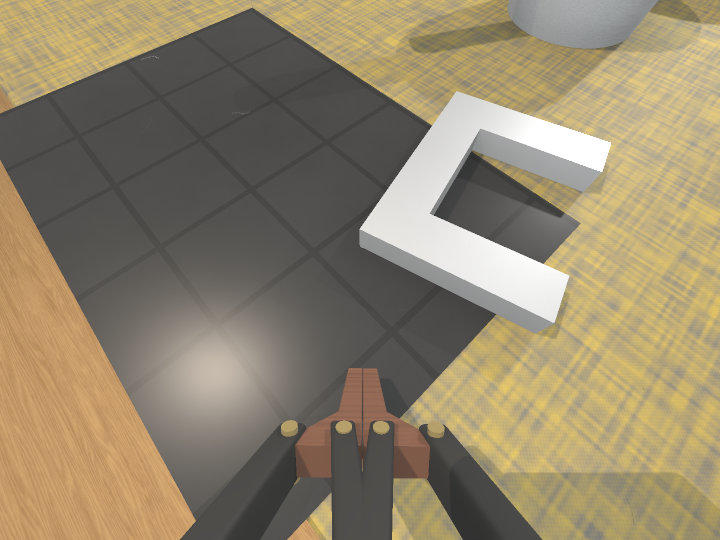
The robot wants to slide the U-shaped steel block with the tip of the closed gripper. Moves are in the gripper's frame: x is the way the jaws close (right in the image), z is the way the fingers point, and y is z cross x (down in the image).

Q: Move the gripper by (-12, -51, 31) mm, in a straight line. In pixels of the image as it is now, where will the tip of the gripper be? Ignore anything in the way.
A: (337, 240)

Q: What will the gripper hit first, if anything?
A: Nothing

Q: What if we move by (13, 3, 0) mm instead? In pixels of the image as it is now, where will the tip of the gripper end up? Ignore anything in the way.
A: (396, 387)

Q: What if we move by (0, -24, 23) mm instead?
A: (363, 303)
